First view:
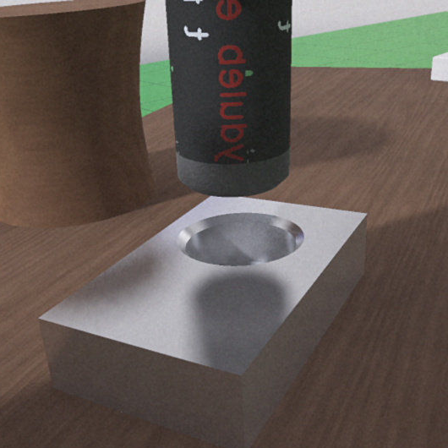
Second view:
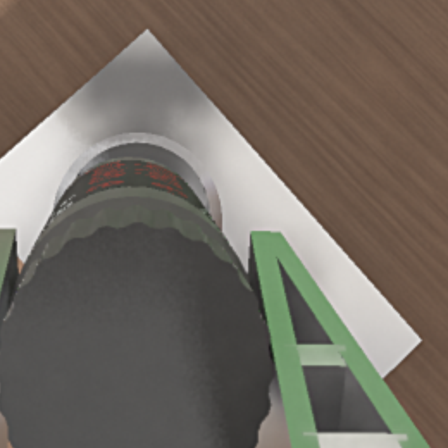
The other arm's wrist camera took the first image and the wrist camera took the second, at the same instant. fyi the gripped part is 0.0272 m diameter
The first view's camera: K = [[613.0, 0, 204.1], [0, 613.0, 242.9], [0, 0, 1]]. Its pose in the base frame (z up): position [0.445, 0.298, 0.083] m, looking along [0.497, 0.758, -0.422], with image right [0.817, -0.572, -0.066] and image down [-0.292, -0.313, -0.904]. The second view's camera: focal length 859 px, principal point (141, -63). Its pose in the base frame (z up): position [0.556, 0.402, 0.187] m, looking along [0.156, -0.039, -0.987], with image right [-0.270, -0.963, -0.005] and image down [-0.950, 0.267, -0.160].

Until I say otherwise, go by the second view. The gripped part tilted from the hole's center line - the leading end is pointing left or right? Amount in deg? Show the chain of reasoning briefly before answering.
Leading end at (128, 237)
50 mm back along its center line: (132, 313)
If it were straight, that would be at (120, 317)
The difference has a component of 11.8 px right
At about 8.74 px/mm, that's 11.8 / 8.74 = 1.4 mm
Its tail end leans asin(1.4 / 50) = 2° that way, so its leading end points left
=> left, 2°
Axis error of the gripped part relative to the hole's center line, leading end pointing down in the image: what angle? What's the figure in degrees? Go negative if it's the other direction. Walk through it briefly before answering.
Leading end at (128, 237)
50 mm back along its center line: (132, 313)
If it were straight, that would be at (120, 317)
The difference has a component of 4.5 px up in the image
At about 9.25 px/mm, that's 4.5 / 9.25 = 0.5 mm
Its tail end leans asin(0.5 / 50) = 1° that way, so its leading end points down in the image
=> 1
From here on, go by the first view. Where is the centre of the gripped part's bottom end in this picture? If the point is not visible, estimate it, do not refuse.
(233, 179)
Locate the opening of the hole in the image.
(240, 236)
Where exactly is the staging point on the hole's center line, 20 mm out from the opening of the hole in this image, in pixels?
(236, 161)
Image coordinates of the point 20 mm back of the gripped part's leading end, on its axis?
(231, 97)
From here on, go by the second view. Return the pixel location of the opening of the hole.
(137, 219)
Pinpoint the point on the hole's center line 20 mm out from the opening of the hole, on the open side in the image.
(136, 239)
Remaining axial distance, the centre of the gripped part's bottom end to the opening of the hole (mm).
15.1 mm
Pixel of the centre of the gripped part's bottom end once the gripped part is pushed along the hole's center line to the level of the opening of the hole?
(130, 222)
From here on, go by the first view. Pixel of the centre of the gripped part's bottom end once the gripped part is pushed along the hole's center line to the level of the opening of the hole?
(236, 235)
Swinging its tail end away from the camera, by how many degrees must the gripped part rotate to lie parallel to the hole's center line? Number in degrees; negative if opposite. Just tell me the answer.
1
